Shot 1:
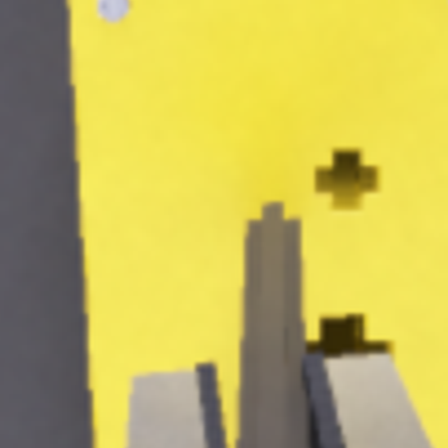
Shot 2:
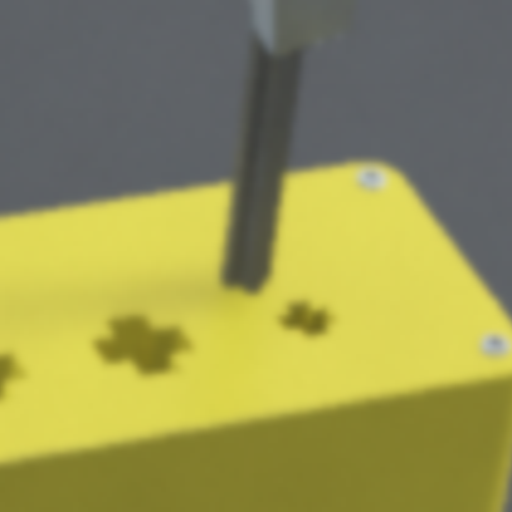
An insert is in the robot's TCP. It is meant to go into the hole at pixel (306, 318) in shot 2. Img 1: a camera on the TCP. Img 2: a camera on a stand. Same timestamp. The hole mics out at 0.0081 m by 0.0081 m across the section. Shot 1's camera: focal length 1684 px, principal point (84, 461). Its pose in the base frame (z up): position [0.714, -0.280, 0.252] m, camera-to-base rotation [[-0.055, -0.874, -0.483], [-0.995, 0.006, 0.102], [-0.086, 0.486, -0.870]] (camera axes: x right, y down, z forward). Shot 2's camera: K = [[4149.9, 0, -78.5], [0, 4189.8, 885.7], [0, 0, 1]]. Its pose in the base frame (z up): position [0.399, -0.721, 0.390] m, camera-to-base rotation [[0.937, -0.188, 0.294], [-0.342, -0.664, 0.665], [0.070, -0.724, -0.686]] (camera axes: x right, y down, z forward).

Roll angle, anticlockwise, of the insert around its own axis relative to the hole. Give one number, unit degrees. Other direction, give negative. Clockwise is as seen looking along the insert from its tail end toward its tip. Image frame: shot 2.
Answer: 2
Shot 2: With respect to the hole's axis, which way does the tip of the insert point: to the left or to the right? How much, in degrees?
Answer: 0°
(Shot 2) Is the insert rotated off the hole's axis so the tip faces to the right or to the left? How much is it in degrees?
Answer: 0°
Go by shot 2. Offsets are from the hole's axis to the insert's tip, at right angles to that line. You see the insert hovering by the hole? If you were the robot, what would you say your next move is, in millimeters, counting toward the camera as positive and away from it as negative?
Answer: +5.3 mm
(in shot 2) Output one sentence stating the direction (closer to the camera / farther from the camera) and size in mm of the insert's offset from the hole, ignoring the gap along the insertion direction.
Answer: The insert is 5.3 mm farther from the camera.
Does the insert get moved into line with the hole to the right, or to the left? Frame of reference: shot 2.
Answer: right
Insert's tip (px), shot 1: (273, 227)
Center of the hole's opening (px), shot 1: (346, 180)
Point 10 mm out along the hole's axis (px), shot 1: (350, 209)
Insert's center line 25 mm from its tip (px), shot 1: (273, 307)
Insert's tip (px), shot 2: (244, 282)
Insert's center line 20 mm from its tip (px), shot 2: (260, 163)
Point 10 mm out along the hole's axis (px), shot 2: (315, 259)
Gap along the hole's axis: 0.7 mm
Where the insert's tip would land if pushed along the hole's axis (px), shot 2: (243, 287)
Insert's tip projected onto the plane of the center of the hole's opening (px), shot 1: (273, 225)
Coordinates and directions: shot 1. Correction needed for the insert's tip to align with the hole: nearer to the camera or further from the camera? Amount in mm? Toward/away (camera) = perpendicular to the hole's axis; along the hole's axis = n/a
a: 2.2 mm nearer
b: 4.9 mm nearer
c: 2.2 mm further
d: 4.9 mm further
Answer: b
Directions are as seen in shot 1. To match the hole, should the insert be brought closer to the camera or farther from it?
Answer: Closer
